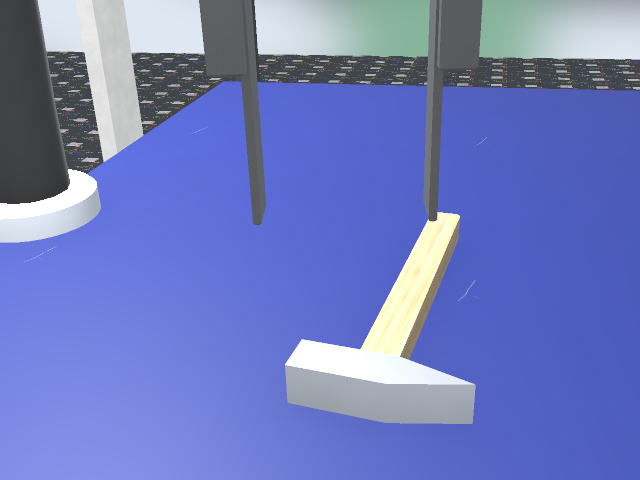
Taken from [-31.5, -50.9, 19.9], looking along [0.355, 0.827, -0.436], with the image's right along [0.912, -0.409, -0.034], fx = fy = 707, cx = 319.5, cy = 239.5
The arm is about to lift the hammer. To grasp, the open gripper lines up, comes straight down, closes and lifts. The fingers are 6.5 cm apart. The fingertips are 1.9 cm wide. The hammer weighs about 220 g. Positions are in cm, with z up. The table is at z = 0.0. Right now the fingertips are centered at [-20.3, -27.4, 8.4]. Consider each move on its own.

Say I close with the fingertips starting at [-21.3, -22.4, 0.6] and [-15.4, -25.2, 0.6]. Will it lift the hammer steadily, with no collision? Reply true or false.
false

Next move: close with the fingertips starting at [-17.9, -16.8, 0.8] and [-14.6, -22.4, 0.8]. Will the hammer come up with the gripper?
No.

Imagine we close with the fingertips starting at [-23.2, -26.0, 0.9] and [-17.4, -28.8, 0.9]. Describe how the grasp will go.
It's held firmly, and lifts cleanly.

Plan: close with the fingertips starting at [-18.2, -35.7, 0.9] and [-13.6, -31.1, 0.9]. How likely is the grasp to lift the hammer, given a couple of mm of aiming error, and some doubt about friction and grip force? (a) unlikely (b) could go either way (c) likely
a

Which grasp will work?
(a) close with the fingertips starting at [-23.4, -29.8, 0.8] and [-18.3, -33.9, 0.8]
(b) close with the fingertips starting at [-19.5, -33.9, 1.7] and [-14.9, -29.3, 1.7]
(b)

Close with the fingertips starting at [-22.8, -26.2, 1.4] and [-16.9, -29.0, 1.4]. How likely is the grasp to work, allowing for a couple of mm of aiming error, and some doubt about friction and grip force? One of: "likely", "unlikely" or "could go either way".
could go either way

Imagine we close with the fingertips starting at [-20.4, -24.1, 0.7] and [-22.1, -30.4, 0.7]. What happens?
It's held firmly, and lifts cleanly.

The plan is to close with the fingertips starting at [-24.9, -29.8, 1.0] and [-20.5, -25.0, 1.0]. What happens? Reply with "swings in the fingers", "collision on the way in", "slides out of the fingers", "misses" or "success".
success

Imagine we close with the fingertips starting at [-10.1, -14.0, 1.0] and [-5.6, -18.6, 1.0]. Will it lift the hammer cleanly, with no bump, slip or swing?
No
